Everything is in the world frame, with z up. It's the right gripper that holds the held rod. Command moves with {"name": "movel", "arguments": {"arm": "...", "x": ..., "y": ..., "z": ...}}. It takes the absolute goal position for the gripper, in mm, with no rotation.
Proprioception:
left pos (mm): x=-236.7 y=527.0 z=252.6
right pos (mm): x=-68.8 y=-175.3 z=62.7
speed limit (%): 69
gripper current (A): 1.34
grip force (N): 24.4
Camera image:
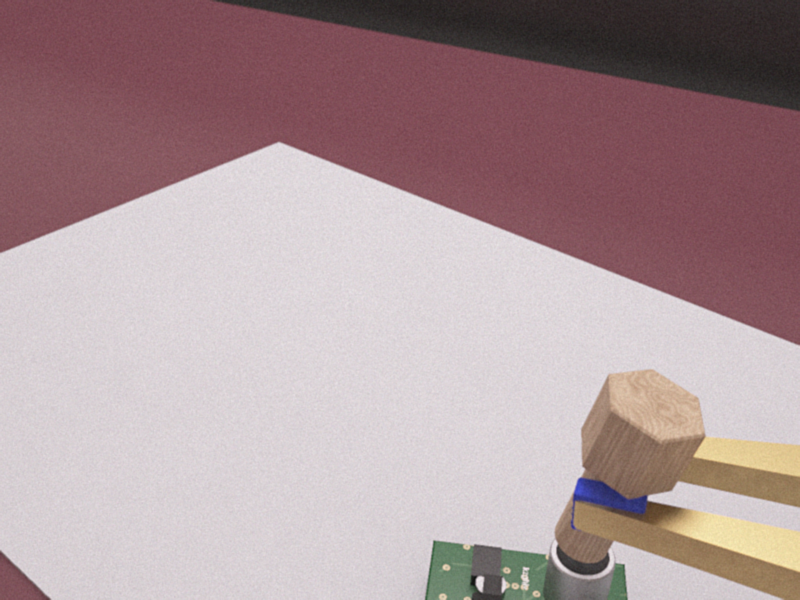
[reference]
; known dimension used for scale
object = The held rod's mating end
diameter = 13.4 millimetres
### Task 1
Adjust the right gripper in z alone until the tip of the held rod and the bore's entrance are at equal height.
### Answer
{"name": "movel", "arguments": {"arm": "right", "x": -68.8, "y": -175.3, "z": 49.4}}
